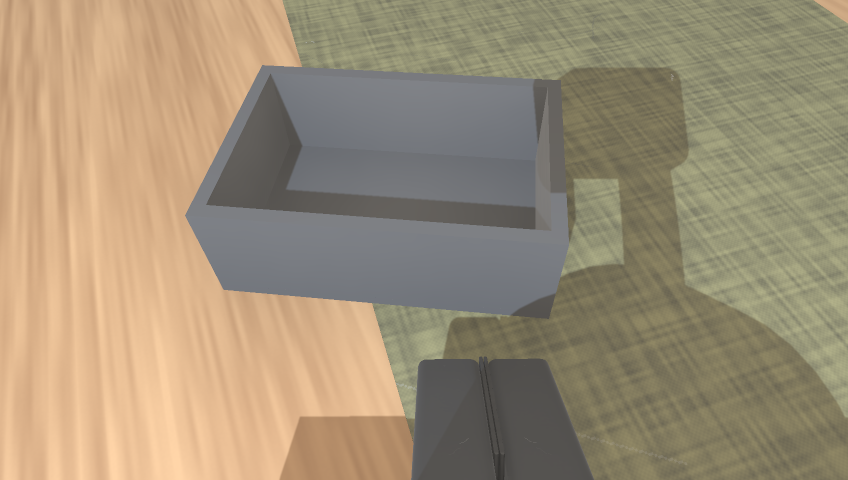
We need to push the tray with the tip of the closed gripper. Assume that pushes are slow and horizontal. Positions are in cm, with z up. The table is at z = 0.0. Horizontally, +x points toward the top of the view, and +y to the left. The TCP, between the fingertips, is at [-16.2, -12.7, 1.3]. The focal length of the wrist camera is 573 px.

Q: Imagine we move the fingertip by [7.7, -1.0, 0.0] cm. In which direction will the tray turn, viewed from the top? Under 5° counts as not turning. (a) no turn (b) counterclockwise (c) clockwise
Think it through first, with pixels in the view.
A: The push goes from [482, 400] to [498, 166].
In the view, it goes mostly up.
The center of mass is at [396, 192].
The push's line passes right of the center of mass.
Pushing up, right of the center of mass, turns it counterclockwise.
Answer: b

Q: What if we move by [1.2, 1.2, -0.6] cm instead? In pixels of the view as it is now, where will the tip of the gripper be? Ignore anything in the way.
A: [431, 364]

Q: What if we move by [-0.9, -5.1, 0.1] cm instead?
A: [722, 437]
